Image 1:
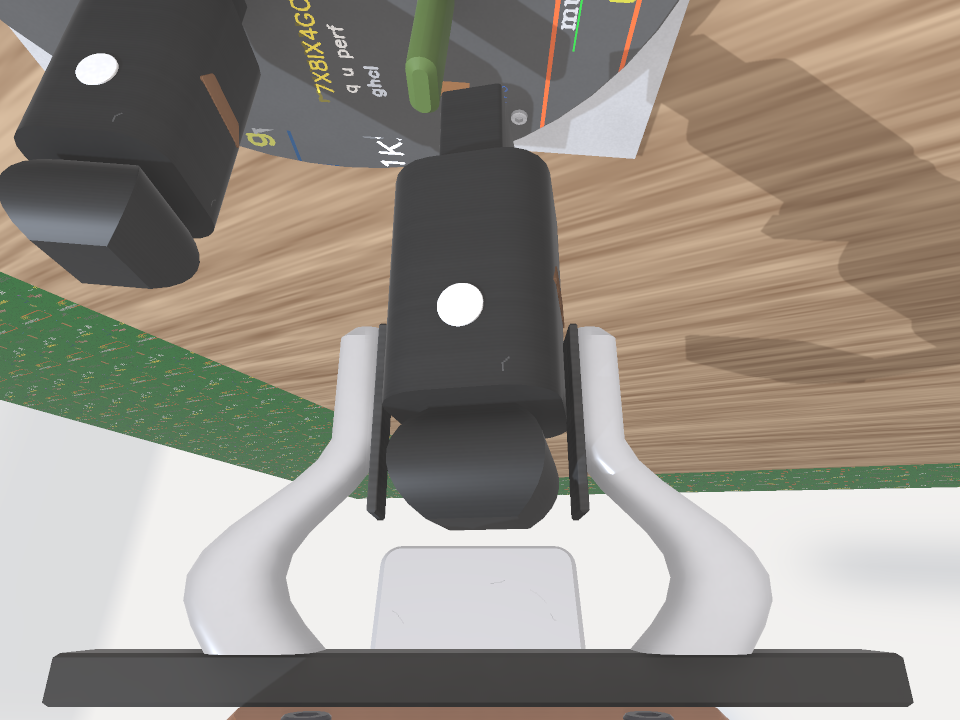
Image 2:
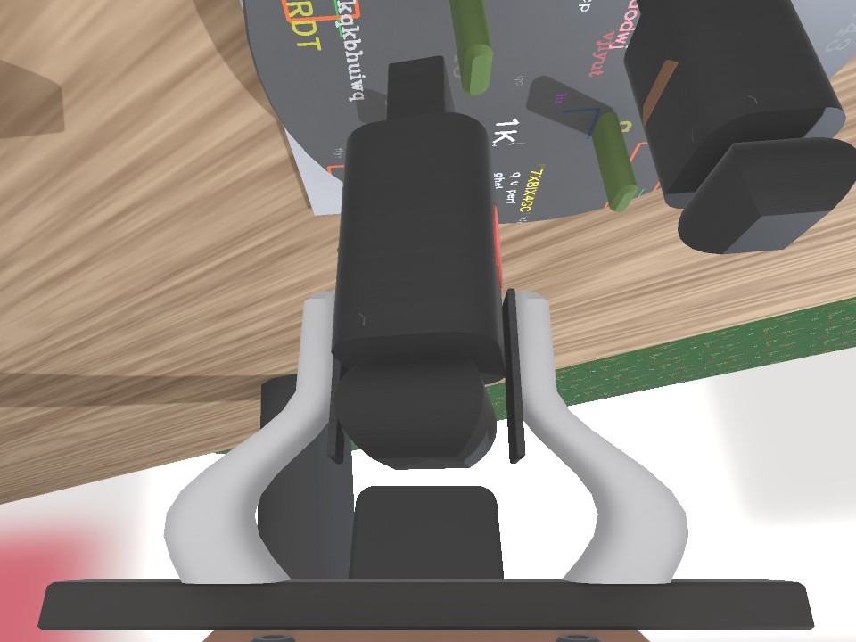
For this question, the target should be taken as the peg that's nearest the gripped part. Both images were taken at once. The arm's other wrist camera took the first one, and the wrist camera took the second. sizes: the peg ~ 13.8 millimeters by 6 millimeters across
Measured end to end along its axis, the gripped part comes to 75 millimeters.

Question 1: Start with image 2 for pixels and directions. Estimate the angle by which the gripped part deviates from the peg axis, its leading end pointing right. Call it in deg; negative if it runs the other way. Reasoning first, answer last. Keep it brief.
Leading end at [424, 94]
50 mm back along its center line: [424, 316]
If it were straight, that would be at [450, 315]
The difference has a component of 25.8 px left
At about 5.72 px/mm, that's 25.8 / 5.72 = 4.5 mm
Its rear end leans asin(4.5 / 50) = 5° that way, so its leading end points right
So: +5
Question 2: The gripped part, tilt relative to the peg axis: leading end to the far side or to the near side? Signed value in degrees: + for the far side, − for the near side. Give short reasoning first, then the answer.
If it were straight, the gripped part would be seen about 46° from end-on
It's seen about 45° from end-on
Its rear end leans 46 - 45 = 1° to the near side, so its leading end points to the far side
So: +1
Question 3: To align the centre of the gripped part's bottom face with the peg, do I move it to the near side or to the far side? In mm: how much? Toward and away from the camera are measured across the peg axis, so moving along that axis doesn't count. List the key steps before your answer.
Image 2: leading end at [424, 94], peg at [478, 76]
Image 1: leading end at [480, 124], peg at [421, 92]
Let g be the gap along the axis, d the offset away from image 2's camera, and s the offset to the right in image 2
s ≈ -11.6 mm
In image 2 it looks 1.1 mm out along the axis: 0.71 g + 0.7 d + 0.04 s = 1.1
In image 1 it looks 3.1 mm out along the axis: 0.71 g - 0.66 d + 0.25 s = 3.1
Solving: g = 5.4 mm, d = -3.3 mm
So: far side, 3.3 mm
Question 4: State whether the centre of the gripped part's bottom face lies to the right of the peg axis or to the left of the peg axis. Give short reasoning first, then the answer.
Leading end at [424, 94], peg at [478, 76]
Gap along the axis ≈ 5.5 mm
Pushed straight on, it lands at [422, 74]
Its miss has a component of 54.8 px left
Scale that way ≈ 4.71 px/mm
Offset = 54.8 / 4.71 = 11.6 mm
So: left
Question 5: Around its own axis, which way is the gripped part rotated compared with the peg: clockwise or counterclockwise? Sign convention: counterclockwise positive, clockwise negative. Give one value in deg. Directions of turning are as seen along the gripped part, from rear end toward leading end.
+11
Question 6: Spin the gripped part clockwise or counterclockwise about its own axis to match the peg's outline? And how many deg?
clockwise, 11°
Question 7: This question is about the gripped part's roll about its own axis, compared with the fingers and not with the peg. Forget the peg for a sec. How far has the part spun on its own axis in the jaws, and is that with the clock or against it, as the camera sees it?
11 degrees against the clock
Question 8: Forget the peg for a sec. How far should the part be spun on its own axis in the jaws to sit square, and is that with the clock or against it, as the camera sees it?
11 degrees with the clock
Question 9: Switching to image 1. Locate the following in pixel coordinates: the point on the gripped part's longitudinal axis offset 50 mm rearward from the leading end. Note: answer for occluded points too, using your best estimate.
[480, 365]
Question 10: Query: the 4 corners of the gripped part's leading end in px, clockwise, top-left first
[440, 90], [501, 81], [516, 153], [463, 160]
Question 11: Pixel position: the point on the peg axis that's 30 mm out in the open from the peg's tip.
[400, 220]
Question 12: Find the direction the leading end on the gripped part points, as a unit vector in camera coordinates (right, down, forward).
[0.00, -0.93, 0.38]
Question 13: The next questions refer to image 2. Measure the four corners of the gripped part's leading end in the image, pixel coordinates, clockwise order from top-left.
[387, 62], [443, 53], [457, 122], [409, 129]
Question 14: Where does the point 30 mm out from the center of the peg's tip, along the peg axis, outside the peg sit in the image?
[497, 193]
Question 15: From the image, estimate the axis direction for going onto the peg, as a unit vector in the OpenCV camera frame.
[-0.09, -0.92, 0.37]
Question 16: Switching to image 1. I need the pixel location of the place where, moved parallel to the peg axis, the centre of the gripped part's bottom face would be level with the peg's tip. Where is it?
[483, 102]
